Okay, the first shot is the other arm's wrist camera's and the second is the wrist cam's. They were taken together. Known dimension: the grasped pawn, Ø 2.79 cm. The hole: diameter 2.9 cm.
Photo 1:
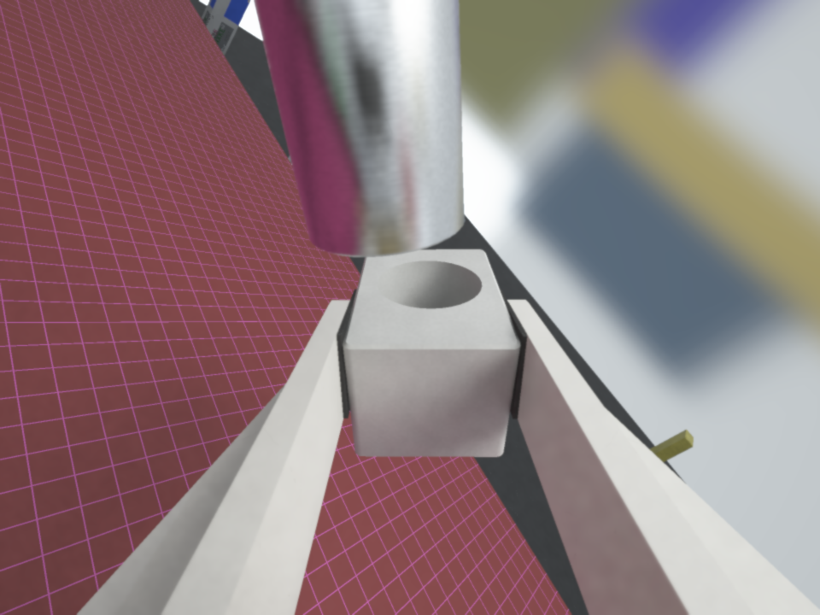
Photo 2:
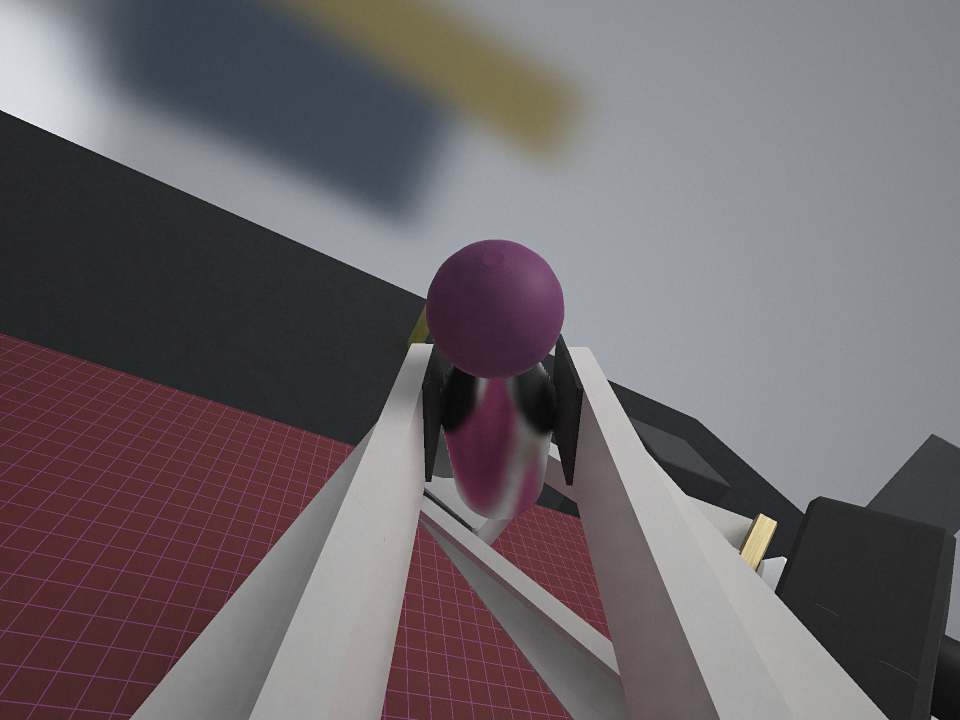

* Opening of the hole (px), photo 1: (429, 282)
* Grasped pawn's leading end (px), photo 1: (387, 226)
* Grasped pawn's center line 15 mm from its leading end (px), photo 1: (375, 137)
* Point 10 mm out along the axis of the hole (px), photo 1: (430, 248)
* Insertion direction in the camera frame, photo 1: [0.01, 0.86, 0.51]
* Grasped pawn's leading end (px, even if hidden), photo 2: (499, 475)
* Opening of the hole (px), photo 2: (449, 443)
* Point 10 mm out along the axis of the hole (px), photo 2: (448, 430)
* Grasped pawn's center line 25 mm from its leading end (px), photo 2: (498, 439)
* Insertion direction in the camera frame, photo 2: [-0.01, 0.64, 0.77]
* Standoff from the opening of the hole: 27.0 mm
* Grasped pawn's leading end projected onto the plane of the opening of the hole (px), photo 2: (496, 510)
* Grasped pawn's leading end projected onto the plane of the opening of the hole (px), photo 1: (391, 347)
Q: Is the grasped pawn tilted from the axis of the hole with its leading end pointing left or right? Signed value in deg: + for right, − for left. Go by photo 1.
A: 5
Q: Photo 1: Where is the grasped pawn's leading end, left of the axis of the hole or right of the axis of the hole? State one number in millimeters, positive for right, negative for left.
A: -9.2
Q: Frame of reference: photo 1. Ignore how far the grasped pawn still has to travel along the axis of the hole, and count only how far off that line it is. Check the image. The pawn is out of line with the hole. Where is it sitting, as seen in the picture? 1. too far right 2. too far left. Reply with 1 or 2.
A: 2
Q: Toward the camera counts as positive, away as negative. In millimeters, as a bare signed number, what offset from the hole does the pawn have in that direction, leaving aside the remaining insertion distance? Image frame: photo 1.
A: 30.7
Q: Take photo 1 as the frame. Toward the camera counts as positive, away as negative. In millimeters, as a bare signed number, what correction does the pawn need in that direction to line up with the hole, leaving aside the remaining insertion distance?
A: -30.7
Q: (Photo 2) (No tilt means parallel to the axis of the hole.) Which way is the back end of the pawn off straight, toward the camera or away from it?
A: Toward the camera, by 4°.
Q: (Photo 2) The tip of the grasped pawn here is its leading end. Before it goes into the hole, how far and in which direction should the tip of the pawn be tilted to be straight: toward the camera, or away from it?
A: 4° toward the camera
